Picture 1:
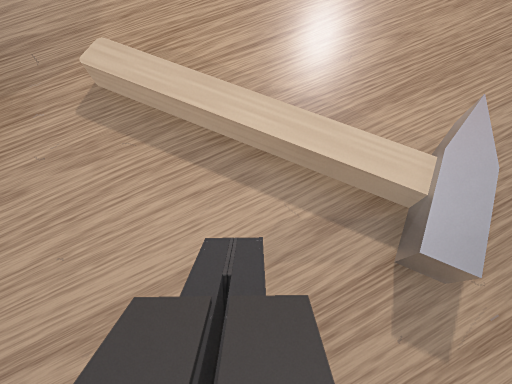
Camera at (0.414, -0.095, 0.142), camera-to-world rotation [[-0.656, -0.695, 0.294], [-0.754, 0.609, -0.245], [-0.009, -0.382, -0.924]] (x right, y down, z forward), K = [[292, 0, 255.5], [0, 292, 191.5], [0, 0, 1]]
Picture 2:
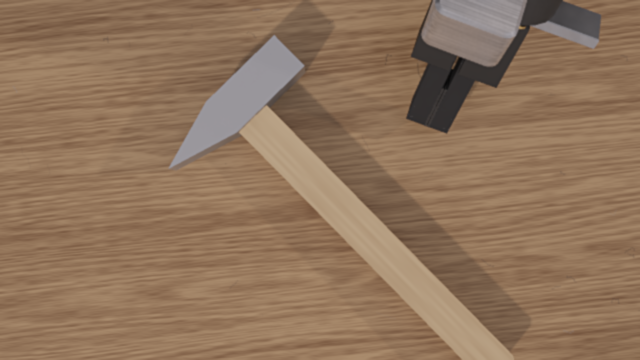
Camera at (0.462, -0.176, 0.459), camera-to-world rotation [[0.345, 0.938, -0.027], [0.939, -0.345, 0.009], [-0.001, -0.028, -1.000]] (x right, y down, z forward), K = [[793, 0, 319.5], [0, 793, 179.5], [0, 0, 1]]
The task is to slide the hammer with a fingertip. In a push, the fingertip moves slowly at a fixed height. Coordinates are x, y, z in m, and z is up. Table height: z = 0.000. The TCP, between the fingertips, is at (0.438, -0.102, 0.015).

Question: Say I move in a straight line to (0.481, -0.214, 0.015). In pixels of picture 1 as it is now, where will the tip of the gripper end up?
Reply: (338, 66)

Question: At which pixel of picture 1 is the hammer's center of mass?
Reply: (420, 184)

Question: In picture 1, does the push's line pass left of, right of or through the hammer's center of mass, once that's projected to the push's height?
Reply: Left of it

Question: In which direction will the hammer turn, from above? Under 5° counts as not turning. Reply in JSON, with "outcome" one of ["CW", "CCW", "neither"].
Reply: {"outcome": "CW"}
